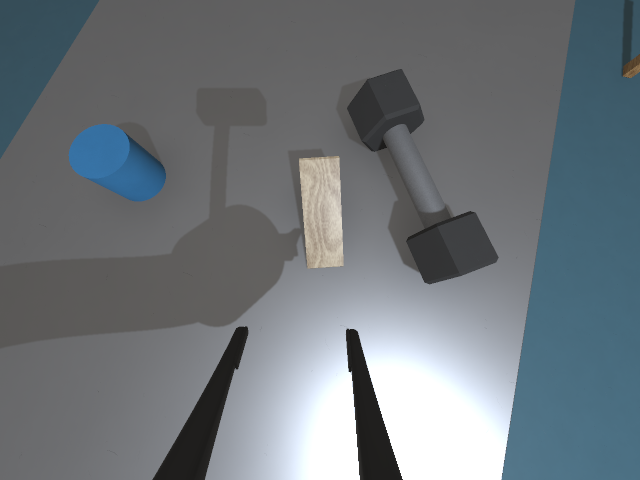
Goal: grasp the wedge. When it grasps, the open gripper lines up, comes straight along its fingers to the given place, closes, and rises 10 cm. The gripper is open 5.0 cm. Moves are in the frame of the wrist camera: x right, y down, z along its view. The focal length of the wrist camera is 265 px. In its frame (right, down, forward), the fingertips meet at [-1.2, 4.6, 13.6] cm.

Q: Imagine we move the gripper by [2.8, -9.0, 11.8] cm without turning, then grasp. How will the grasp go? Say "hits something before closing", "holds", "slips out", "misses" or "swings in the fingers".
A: hits something before closing

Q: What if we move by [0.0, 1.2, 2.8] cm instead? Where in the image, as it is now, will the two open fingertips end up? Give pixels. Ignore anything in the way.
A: [260, 334] and [341, 336]
